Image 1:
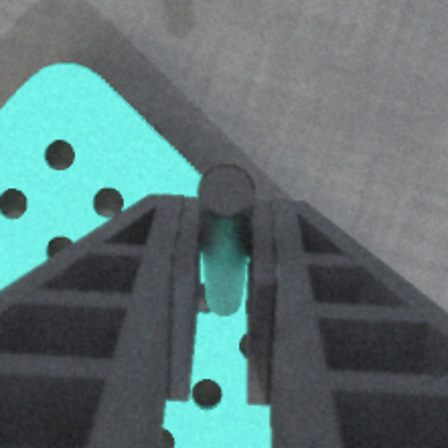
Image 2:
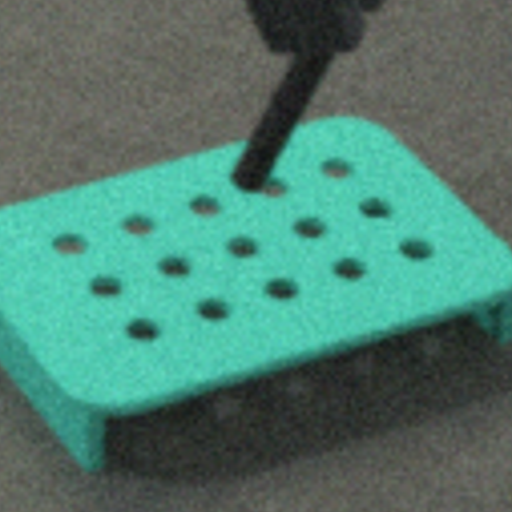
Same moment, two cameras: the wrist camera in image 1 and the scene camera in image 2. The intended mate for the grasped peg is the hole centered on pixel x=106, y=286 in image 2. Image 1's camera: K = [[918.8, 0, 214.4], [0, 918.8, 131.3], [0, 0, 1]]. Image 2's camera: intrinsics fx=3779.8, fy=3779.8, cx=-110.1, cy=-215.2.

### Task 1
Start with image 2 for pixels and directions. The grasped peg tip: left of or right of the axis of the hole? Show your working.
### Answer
Tip at [245, 182], hole at [106, 286]
Gap along the axis ≈ 29.5 mm
Pushed straight in, it lands at [238, 329]
Its miss has a component of 133.6 px right
Scale that way ≈ 6.01 px/mm
Offset = 133.6 / 6.01 = 22.2 mm
Final answer: right
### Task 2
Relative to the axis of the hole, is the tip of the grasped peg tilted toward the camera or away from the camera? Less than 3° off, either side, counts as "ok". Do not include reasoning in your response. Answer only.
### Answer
away
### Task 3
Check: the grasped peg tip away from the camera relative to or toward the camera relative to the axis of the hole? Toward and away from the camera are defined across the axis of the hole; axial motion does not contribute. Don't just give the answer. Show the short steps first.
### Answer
Image 2: tip at [245, 182], hole at [106, 286]
Image 1: tip at [224, 298], hole at [206, 394]
Let g be the gap along the axis, d the offset away from image 2's camera, and s the offset to the right in image 2
s ≈ 22.2 mm
In image 2 it looks 17.4 mm out along the axis: 0.8 g + 0.6 d - 0.01 s = 17.4
In image 1 it looks 1.3 mm across the axis (right is positive): -0.93 d - 0.36 s = 1.3
Solving: g = 29.5 mm, d = -10.0 mm
Final answer: toward
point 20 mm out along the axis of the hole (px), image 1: [203, 428]
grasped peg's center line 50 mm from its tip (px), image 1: [225, 220]
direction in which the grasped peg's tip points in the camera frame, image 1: [0.01, 0.34, 0.94]
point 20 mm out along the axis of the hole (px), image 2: [109, 188]
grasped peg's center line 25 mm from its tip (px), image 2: [304, 73]
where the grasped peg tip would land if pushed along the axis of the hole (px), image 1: [225, 270]
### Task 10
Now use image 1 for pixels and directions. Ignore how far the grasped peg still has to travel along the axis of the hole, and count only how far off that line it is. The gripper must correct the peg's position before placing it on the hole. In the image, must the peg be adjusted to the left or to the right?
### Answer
To the left
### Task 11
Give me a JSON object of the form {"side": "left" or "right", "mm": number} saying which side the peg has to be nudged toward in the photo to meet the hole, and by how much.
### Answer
{"side": "left", "mm": 3.7}
